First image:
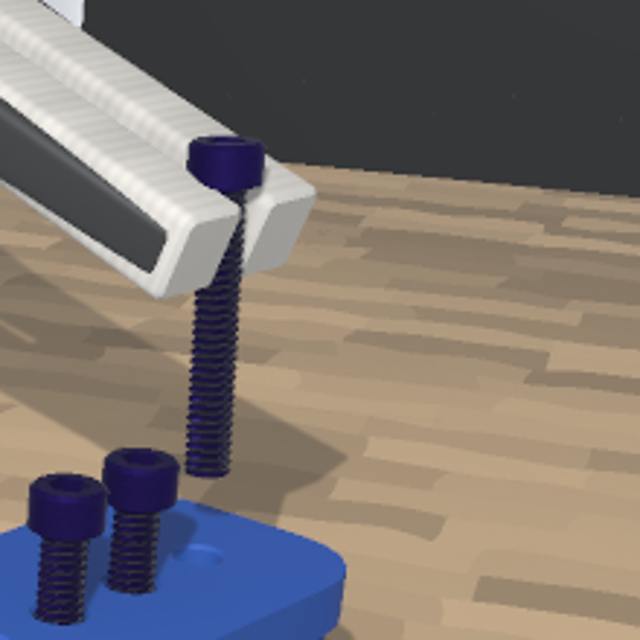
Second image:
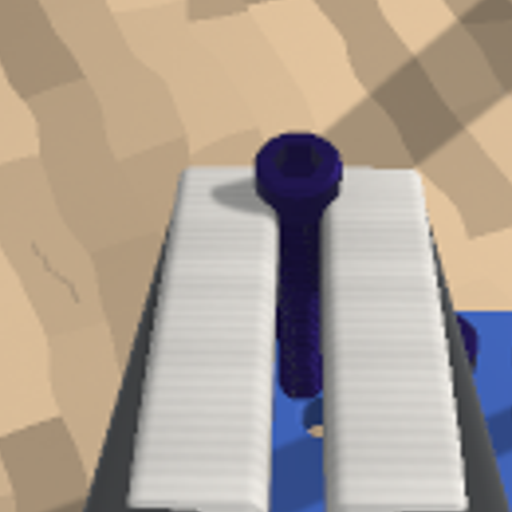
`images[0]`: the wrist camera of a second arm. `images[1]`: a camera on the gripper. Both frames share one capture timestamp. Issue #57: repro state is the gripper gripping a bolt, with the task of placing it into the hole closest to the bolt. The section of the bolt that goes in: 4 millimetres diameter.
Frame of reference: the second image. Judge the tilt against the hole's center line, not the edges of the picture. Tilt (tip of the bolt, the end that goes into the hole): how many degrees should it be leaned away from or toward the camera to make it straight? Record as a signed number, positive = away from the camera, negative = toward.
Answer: -3.4°
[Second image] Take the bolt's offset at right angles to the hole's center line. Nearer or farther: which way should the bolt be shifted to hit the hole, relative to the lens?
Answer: Farther
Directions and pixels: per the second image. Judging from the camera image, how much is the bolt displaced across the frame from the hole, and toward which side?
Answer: 2 mm toward the left
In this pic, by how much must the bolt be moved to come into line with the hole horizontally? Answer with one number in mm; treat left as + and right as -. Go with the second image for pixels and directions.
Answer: -2 mm
